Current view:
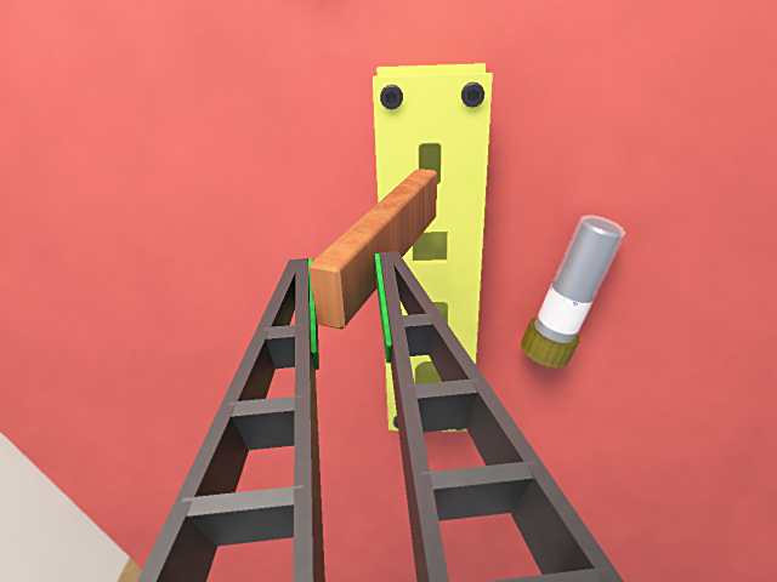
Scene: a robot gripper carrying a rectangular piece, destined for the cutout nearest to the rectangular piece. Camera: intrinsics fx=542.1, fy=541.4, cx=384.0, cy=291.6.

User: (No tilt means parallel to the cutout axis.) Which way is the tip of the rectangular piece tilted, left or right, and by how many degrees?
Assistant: Right, 19 degrees
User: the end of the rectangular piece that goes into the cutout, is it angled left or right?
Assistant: right
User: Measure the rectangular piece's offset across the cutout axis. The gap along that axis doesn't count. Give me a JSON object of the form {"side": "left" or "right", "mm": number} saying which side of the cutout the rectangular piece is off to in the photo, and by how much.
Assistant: {"side": "left", "mm": 1.3}
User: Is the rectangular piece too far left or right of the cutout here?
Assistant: left
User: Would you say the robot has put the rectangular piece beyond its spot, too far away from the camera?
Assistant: No
